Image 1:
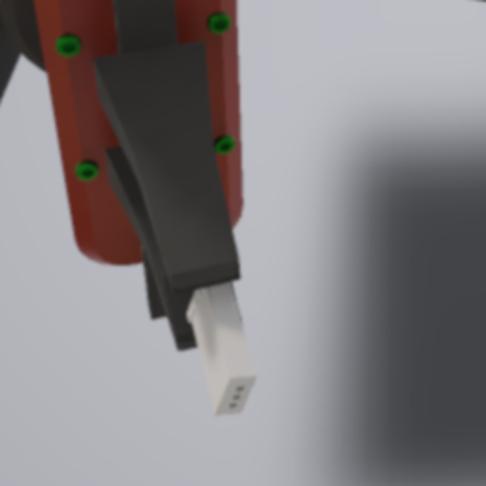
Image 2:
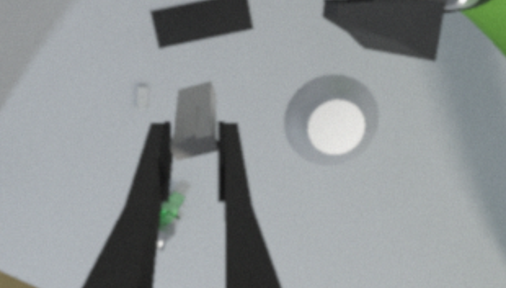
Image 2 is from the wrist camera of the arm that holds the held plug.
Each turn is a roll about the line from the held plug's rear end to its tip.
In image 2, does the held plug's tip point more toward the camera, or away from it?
Away
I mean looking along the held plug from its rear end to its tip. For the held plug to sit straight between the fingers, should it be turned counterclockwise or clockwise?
Clockwise
